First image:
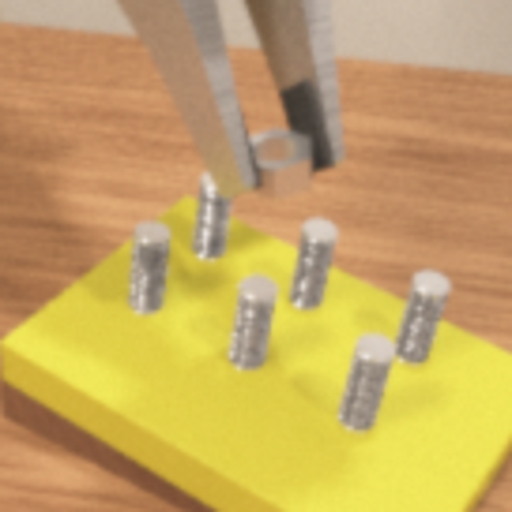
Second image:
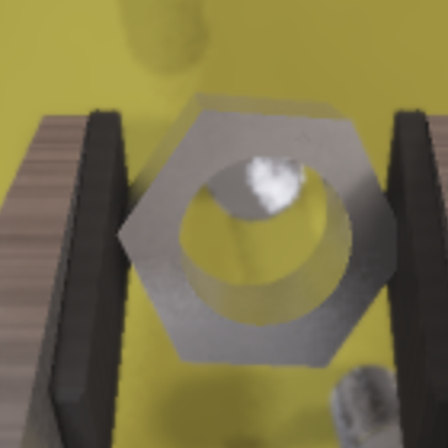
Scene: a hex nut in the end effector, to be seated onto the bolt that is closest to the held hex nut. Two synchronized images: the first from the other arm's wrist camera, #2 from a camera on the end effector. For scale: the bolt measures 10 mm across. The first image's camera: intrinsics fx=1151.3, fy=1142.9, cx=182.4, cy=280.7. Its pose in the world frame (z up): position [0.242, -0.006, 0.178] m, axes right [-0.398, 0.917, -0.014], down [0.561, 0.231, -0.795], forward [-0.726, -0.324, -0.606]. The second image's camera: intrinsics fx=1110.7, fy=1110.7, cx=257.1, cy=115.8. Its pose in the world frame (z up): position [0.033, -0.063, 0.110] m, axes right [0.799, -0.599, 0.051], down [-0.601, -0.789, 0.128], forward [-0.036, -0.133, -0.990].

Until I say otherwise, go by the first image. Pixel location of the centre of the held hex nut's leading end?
[277, 179]
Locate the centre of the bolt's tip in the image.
[259, 286]
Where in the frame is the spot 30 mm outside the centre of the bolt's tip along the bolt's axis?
[275, 192]
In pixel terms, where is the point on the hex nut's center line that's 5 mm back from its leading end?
[276, 161]
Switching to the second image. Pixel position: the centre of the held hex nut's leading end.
[250, 210]
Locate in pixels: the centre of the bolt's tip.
[253, 173]
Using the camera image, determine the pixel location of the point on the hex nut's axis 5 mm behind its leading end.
[259, 228]
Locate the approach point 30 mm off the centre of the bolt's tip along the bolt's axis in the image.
[252, 202]
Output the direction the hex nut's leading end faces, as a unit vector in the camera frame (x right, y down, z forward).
[-0.12, -0.15, 0.98]
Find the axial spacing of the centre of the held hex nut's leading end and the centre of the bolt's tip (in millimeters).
33 mm
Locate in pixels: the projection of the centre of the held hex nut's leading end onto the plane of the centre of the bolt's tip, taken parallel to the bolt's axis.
[252, 175]
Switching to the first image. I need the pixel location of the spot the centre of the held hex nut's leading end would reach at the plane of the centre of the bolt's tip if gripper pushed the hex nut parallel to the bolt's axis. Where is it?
[258, 286]
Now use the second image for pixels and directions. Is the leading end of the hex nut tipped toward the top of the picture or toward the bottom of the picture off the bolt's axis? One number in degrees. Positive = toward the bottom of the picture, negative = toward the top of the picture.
-7
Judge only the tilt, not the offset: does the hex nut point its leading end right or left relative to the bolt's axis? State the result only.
Left
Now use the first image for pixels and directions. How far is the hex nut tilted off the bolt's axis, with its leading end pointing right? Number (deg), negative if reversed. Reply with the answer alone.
10
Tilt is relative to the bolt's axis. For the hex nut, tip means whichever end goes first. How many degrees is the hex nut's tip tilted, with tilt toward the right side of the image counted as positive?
10°
